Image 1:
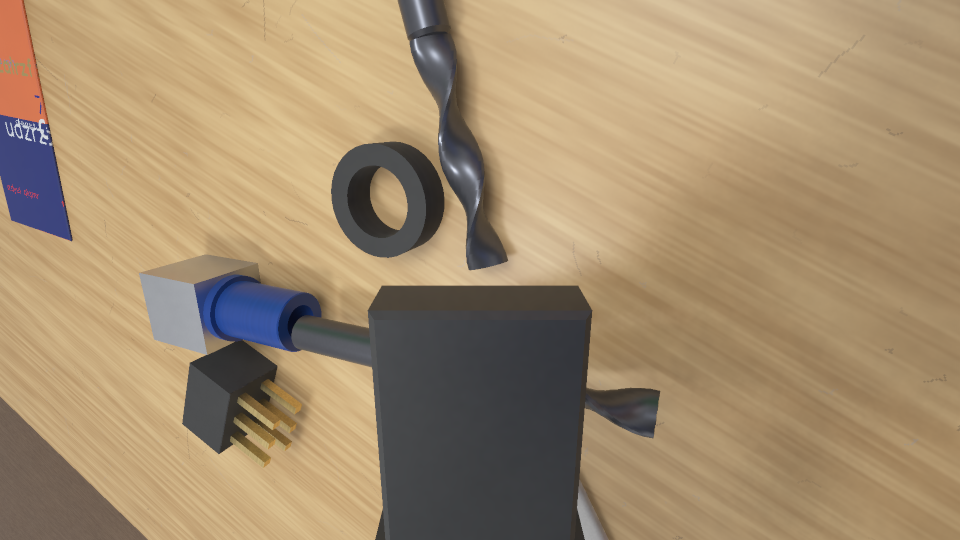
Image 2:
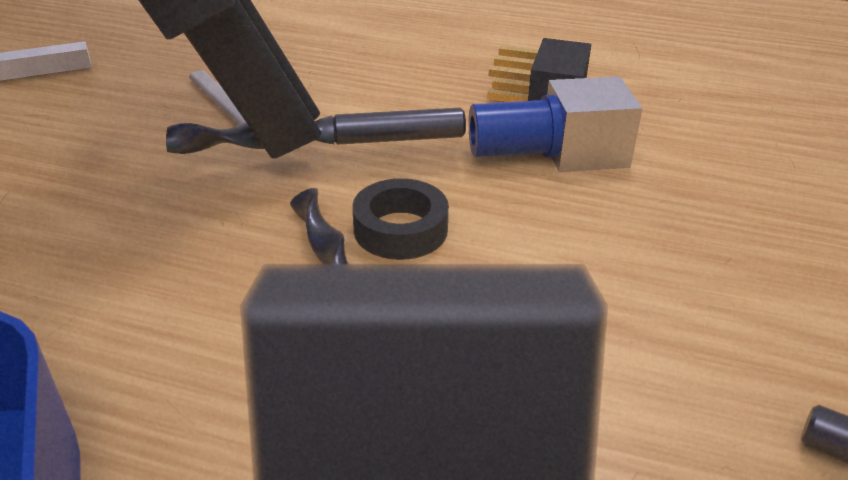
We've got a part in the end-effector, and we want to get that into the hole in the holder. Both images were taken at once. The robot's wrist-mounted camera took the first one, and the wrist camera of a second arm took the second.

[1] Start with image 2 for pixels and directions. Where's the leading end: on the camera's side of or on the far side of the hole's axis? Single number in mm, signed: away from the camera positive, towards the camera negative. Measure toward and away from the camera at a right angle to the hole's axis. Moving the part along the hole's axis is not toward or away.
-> -0.5
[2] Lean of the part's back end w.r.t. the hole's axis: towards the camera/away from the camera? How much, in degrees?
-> 0°
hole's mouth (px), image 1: (301,322)
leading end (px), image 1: (302,331)
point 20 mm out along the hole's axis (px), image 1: (343,331)
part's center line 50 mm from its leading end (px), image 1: (419,359)
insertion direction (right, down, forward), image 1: [-0.91, -0.13, 0.40]
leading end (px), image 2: (463,122)
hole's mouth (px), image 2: (472,130)
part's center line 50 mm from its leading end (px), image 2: (346,129)
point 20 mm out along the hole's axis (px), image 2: (426,133)
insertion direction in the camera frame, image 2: [0.99, -0.07, 0.11]
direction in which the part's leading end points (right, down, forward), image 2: [0.99, -0.07, 0.11]
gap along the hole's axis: 3.7 mm
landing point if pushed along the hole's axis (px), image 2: (472,121)
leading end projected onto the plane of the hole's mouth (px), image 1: (294,329)
